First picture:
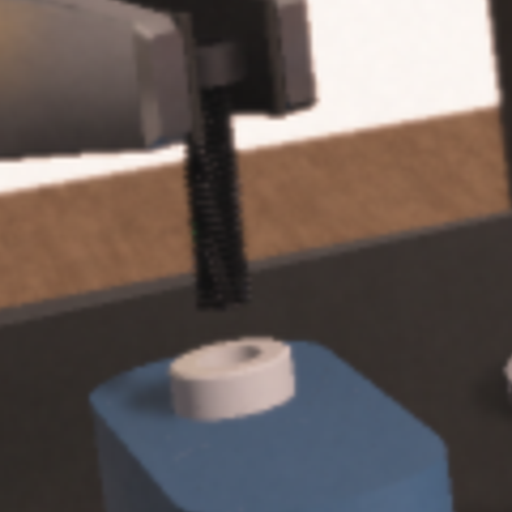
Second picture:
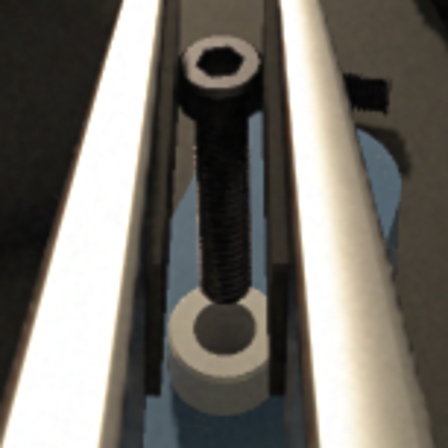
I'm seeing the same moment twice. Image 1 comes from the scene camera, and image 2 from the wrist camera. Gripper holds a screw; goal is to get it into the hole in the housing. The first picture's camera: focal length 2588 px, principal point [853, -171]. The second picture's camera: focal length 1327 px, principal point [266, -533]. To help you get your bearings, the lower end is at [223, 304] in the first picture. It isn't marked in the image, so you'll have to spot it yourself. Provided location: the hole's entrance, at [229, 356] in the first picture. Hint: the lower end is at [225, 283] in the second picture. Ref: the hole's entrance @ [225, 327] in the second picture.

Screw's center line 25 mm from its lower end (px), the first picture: [202, 73]
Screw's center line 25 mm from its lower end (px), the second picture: [220, 88]
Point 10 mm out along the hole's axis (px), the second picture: [226, 254]
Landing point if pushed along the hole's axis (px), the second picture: [225, 325]
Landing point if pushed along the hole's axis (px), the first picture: [230, 356]

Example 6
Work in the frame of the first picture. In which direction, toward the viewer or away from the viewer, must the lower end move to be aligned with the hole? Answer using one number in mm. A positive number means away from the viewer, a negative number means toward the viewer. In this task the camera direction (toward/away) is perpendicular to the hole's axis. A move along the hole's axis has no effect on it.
0

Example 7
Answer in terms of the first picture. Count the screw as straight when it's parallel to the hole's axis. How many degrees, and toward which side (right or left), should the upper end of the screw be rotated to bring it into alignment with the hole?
2° to the left

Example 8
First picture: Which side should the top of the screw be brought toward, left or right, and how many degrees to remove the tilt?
Left, 2°
